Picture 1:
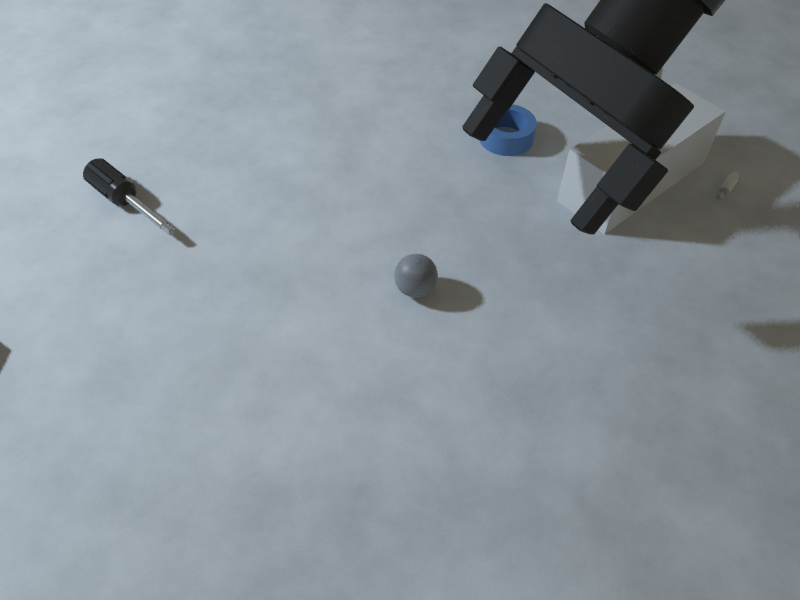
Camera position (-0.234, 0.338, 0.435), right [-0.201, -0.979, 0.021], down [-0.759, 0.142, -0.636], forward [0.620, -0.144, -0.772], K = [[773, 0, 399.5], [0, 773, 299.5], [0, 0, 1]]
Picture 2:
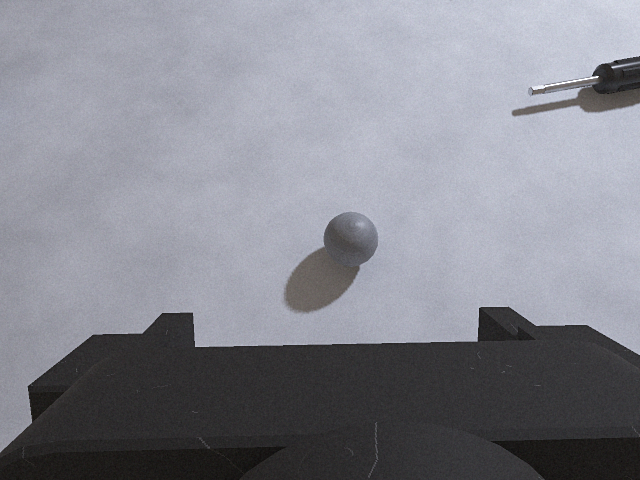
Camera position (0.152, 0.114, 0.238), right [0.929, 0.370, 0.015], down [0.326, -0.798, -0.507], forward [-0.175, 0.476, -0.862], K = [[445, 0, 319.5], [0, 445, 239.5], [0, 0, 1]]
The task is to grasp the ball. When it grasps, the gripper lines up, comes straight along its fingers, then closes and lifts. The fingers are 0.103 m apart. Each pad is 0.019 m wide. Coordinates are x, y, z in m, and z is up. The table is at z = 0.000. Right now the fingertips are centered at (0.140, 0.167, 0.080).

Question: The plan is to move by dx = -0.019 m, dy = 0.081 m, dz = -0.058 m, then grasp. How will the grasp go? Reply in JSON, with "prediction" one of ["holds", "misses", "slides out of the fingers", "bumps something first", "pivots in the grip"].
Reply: {"prediction": "holds"}
